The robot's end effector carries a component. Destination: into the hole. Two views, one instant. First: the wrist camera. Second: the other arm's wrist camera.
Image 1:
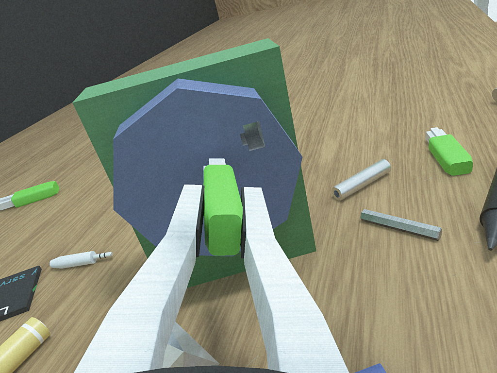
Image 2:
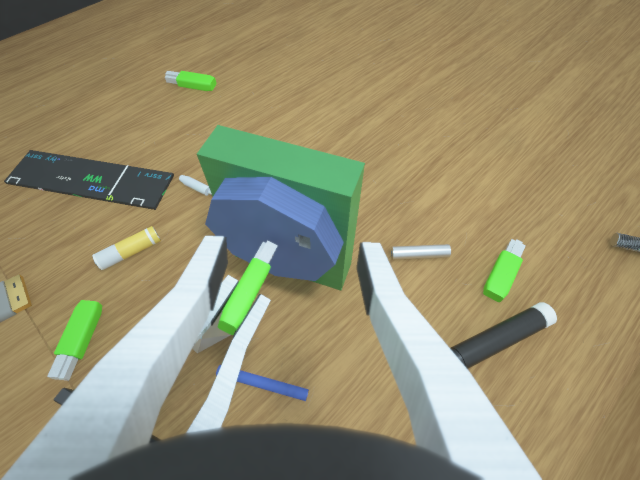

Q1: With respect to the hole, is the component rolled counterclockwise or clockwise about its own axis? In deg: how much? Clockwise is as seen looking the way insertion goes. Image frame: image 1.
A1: clockwise, 17°
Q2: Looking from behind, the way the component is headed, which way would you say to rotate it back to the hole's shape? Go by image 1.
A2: Counterclockwise.
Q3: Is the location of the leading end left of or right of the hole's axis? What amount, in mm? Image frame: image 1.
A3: left, 19.9 mm
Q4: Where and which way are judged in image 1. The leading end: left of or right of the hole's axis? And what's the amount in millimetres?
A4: left, 19.9 mm
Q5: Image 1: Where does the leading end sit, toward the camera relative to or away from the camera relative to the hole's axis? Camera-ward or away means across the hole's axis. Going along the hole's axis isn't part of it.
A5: away
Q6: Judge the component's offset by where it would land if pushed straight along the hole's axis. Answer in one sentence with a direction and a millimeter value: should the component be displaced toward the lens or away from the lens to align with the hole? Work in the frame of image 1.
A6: It should be displaced 8.1 mm toward the lens.
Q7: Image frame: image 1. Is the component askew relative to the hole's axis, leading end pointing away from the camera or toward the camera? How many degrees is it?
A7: away, 6°
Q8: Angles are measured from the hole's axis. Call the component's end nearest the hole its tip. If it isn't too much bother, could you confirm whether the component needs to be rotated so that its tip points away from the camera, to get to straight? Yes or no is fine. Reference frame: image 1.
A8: No
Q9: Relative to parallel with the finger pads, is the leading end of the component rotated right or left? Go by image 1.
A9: left
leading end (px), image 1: (216, 171)
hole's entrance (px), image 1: (254, 136)
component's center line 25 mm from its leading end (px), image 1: (219, 194)
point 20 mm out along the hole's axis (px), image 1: (262, 154)
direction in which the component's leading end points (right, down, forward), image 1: [-0.12, -0.38, 0.92]
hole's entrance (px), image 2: (304, 241)
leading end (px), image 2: (270, 247)
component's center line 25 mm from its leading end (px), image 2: (252, 280)
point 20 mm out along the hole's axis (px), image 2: (291, 270)
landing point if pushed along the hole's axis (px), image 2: (274, 239)
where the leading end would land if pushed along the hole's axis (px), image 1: (215, 165)
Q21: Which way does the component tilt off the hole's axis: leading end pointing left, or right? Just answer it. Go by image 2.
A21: right
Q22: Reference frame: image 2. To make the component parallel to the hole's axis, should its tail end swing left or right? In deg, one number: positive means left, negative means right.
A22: -2
